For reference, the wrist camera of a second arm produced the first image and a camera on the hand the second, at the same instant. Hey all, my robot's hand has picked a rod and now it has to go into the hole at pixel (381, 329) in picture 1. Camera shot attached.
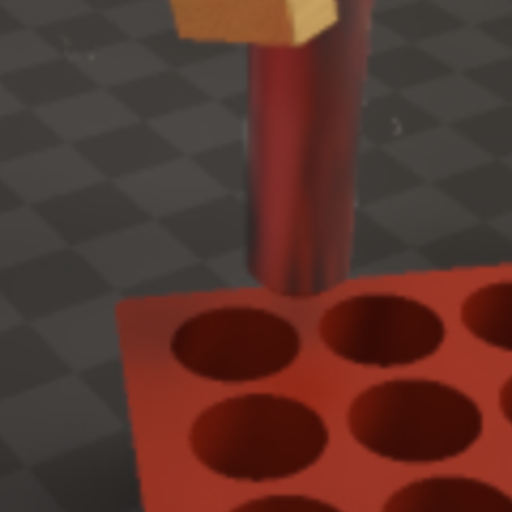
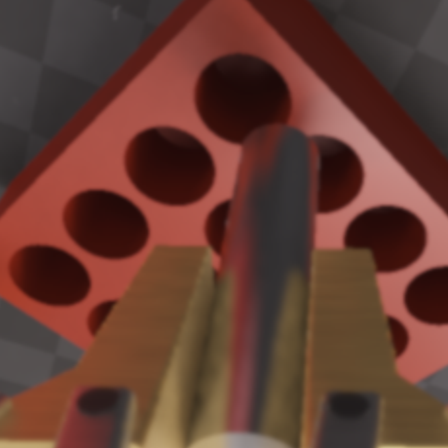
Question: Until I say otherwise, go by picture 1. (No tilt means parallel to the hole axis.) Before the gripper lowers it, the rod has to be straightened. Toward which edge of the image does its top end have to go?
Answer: Left
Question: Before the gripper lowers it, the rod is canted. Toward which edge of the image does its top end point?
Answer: Right
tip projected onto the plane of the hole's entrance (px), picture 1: [298, 331]
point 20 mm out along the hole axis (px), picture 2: [317, 224]
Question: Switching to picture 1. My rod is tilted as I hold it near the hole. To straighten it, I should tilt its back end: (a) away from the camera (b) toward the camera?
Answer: a
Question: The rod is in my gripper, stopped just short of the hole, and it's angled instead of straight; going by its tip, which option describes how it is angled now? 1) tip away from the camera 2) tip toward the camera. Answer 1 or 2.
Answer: 1
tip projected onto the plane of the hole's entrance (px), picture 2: [283, 130]
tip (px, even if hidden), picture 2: [280, 153]
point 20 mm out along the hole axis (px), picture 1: [386, 219]
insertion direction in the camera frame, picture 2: [0.01, -0.66, 0.75]
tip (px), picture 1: [297, 274]
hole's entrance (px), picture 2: [319, 176]
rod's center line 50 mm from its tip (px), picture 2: [260, 323]
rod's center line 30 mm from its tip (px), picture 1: [305, 91]
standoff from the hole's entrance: 1.06 cm
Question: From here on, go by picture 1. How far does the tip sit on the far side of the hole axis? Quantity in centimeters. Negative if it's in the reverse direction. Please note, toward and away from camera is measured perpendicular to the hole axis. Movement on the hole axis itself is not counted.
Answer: -0.10
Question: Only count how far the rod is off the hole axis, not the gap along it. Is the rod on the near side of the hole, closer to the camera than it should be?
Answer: Yes
